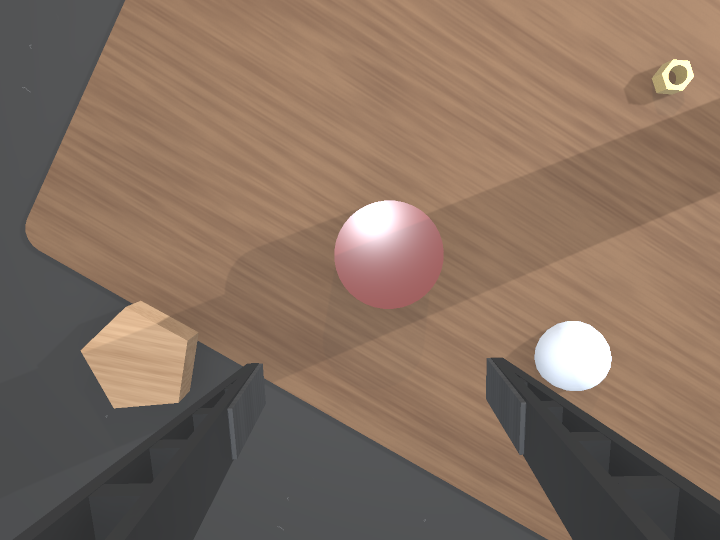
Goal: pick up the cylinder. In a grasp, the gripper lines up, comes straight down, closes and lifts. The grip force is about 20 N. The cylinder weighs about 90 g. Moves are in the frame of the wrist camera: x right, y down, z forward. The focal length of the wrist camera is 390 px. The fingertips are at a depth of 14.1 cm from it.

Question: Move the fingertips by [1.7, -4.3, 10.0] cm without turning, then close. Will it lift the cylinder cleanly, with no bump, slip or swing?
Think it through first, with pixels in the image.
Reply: Open fingertips: [331, 266] and [461, 262]
Their height above the table: 1.3 cm
Way in: clear.
The fingers overlap it by 2.1 cm from their tips.
Width at the pads: 6.1 cm
Once gripped, the pads press on it head-on.
Weight: about 90 g
Center of mass: [387, 252], 0.8 cm horizontally from the middle of where it's gripped
The pads can hold that.
Answer: Yes

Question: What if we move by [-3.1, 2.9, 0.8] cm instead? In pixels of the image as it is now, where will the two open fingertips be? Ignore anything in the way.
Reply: [187, 452] and [396, 448]

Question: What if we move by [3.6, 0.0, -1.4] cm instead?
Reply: [363, 396] and [611, 390]
